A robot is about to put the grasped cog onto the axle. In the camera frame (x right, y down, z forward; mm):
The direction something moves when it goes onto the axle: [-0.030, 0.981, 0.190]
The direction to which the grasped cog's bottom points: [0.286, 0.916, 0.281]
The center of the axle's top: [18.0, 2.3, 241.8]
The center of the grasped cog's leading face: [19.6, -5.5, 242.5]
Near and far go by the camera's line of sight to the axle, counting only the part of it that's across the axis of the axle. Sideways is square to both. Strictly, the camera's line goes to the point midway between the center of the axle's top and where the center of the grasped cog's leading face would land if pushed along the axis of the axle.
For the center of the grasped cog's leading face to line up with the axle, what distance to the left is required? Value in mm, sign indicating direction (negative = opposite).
1.2
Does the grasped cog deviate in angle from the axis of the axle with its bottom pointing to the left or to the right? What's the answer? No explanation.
right
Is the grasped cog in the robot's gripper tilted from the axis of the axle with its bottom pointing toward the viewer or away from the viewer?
away
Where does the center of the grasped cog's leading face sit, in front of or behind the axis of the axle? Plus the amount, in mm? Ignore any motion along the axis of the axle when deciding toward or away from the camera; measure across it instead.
2.3 mm behind
